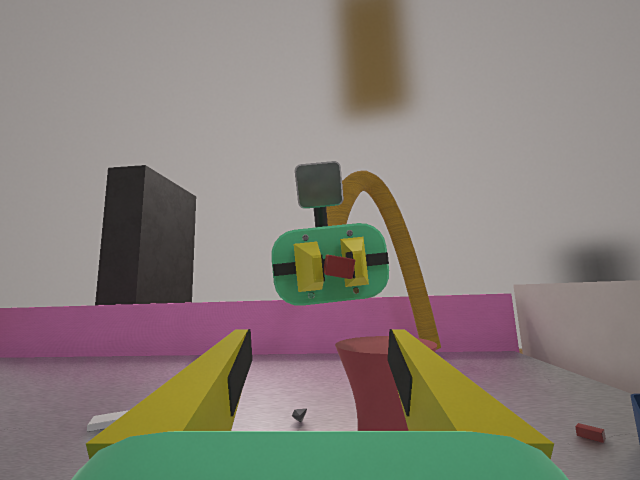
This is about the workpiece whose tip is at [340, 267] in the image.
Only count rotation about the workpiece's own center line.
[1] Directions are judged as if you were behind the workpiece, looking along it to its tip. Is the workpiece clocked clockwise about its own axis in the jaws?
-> no

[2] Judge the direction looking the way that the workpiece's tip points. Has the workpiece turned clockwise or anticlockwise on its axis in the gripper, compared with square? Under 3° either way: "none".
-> anticlockwise
